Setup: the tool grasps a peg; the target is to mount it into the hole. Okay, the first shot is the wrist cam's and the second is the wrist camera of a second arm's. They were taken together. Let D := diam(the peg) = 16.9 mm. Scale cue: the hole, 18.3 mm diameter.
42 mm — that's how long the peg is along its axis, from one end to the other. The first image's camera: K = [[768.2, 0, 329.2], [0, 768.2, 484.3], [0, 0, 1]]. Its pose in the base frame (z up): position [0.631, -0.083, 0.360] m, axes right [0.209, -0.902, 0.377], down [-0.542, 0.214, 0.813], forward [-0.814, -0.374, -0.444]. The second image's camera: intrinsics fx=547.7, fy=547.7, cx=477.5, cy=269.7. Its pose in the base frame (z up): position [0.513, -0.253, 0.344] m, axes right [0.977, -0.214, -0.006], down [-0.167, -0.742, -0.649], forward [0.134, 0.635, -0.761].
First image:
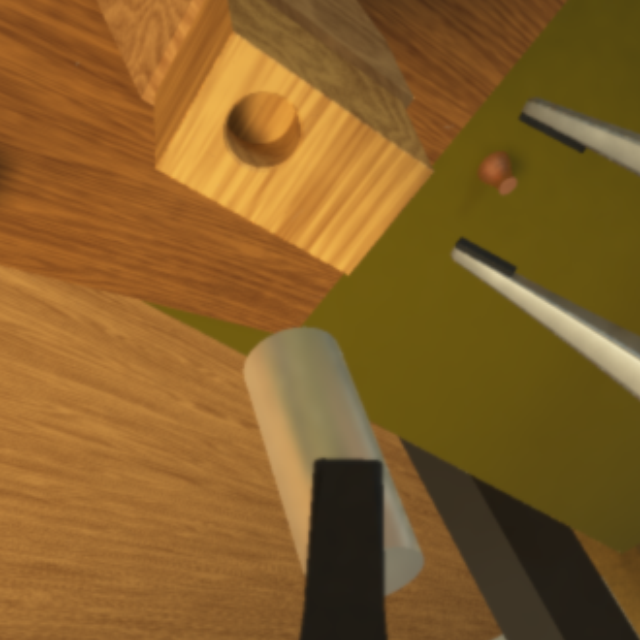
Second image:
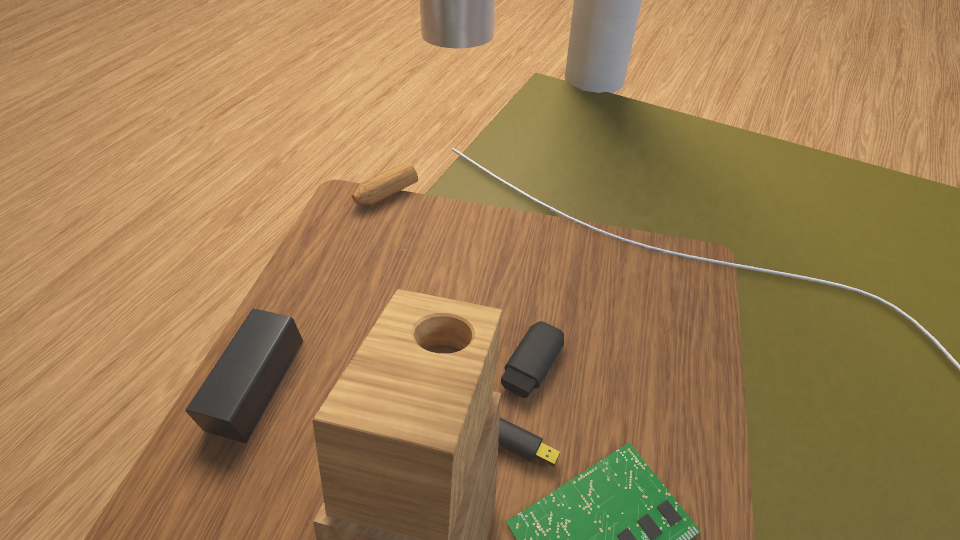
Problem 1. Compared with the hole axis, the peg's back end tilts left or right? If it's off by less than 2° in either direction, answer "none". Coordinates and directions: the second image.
Left

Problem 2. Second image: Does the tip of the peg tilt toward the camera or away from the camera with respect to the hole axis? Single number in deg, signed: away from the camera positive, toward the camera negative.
10

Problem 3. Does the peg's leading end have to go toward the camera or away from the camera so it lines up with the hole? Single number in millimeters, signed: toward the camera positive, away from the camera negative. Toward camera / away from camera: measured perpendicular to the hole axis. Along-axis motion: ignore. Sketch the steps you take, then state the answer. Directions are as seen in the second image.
The second image: tip at [457, 34], hole at [443, 332]
The first image: tip at [292, 363], hole at [264, 133]
Let g be the gap along the axis, d the offset away from the second image's camera, and s the offset to the right in the second image
s ≈ 0.6 mm
In the second image it looks 69.0 mm out along the axis: 0.77 g + 0.64 d = 69.0
In the first image it looks -3.0 mm across the axis (right is positive): -0.87 d + 0.48 s = -3.0
Solving: g = 86.5 mm, d = 3.8 mm
Answer: 3.8
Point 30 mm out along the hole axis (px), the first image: [277, 198]
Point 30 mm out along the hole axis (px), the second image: [446, 249]
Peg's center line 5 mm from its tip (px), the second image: [457, 12]
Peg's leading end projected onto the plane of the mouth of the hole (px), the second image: [445, 324]
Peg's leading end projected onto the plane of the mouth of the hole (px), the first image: [249, 126]
